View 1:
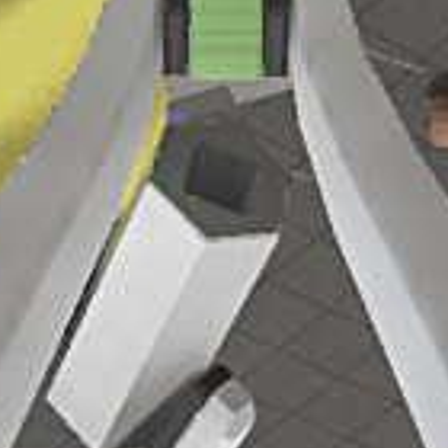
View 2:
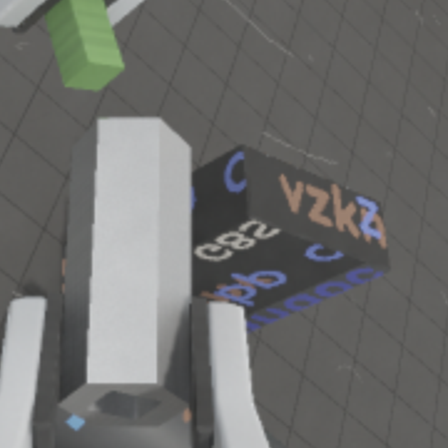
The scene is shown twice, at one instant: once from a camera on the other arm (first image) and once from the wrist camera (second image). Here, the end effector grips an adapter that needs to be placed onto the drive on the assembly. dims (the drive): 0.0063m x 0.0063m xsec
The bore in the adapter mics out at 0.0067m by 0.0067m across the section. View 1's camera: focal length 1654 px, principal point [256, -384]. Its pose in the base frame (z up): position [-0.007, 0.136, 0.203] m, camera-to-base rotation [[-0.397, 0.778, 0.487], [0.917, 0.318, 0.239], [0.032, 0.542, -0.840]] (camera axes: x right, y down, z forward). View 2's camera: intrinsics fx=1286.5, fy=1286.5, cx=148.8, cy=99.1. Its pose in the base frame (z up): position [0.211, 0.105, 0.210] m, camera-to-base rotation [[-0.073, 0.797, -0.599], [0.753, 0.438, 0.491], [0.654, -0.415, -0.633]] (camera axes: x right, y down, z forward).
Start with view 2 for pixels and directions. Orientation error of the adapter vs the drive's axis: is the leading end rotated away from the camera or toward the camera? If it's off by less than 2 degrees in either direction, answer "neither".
Away

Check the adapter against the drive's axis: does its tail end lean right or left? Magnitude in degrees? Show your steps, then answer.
Leading end at [131, 145]
30 mm back along its center line: [125, 359]
If it were straight, that would be at [197, 362]
The difference has a component of 68.0 px left
At about 8.36 px/mm, that's 68.0 / 8.36 = 8.1 mm
Its tail end leans asin(8.1 / 30) = 16° that way, so its leading end points right
So: 16 degrees left

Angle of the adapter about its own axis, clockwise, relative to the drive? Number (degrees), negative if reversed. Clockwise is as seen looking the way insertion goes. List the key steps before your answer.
Across its leading end, its midline runs from [85, 131] to [176, 158]
Matched to the drive, that would run from [90, 127] to [171, 162]
So it's rolled about 10° counterclockwise
So: -10

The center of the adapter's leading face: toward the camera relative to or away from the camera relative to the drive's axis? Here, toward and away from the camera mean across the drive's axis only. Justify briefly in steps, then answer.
View 2: leading end at [131, 145], drive at [94, 76]
View 1: leading end at [222, 177], drive at [225, 56]
Let g be the gap along the axis, d the offset away from view 2's camera, and s the offset to the right in view 2
s ≈ 2.1 mm
In view 2 it looks 10.0 mm out along the axis: 0.89 g + 0.45 d = 10.0
In view 1 it looks 11.3 mm out along the axis: 0.74 g - 0.47 d + 0.48 s = 11.3
Solving: g = 12.4 mm, d = -2.3 mm
So: Toward

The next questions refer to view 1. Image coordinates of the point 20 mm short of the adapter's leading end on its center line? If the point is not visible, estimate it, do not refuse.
[158, 301]

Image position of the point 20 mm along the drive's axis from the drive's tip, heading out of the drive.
[223, 209]

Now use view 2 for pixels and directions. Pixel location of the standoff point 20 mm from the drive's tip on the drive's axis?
[133, 207]

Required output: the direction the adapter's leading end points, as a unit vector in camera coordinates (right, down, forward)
[0.02, -0.82, 0.57]

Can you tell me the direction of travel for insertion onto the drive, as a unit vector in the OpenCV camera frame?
[-0.27, -0.86, 0.43]

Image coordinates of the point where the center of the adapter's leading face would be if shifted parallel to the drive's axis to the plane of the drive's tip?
[106, 65]

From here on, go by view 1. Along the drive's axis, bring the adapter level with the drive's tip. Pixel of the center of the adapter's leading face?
[223, 80]
